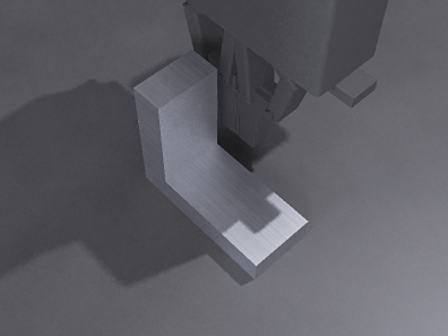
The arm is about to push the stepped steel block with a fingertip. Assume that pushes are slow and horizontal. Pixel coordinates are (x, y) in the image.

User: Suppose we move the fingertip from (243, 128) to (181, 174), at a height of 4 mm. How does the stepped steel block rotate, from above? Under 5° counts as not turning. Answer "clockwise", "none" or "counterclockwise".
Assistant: counterclockwise
